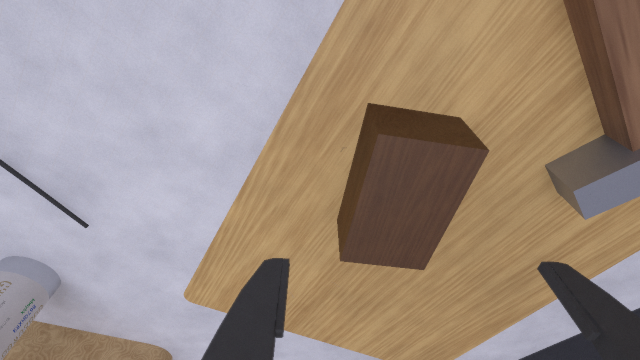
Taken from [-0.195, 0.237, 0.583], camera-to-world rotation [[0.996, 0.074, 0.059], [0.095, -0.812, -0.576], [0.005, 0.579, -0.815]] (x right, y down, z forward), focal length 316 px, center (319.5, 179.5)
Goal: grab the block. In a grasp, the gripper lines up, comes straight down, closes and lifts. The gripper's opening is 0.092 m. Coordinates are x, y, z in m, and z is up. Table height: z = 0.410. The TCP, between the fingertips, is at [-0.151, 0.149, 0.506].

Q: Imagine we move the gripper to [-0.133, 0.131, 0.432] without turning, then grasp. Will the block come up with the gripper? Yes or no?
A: Yes
